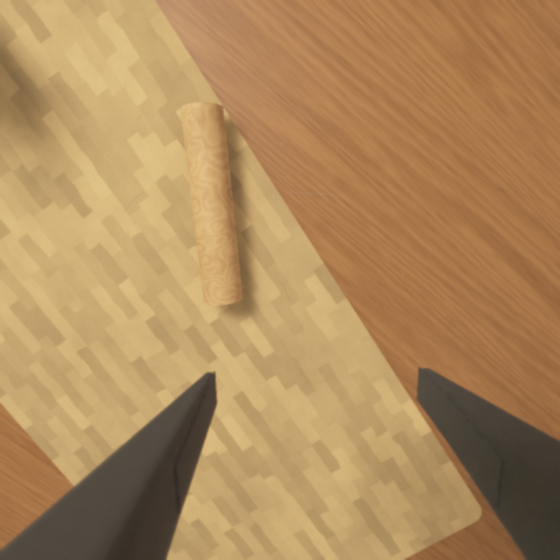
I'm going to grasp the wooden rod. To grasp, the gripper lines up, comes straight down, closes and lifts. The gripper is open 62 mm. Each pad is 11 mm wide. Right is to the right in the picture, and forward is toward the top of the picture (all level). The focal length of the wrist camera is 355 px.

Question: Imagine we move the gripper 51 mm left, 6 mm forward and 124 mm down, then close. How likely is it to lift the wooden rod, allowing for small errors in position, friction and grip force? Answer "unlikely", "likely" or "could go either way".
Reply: could go either way
